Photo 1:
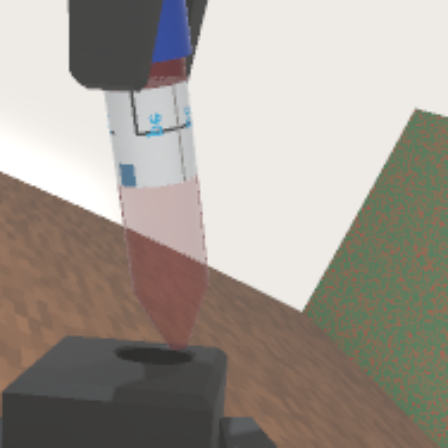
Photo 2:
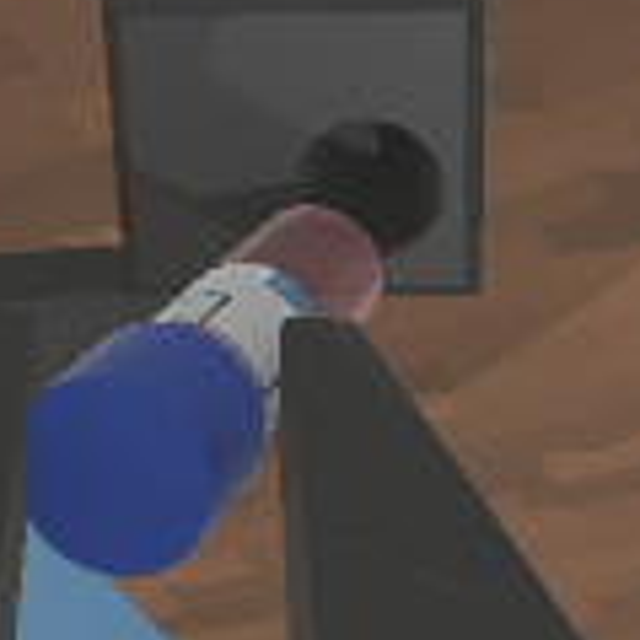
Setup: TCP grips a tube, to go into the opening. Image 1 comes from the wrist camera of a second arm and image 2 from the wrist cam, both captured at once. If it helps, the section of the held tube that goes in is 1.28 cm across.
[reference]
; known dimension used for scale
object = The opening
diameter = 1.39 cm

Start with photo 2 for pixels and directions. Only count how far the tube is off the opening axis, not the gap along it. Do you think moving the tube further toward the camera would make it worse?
No

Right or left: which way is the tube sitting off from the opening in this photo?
left

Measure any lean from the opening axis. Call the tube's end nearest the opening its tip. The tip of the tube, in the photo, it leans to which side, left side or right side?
right

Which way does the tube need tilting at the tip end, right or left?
Left

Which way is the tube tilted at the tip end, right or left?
Right

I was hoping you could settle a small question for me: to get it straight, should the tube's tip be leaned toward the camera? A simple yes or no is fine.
Yes

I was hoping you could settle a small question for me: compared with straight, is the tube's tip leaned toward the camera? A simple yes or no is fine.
No

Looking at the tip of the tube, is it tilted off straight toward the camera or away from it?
Away
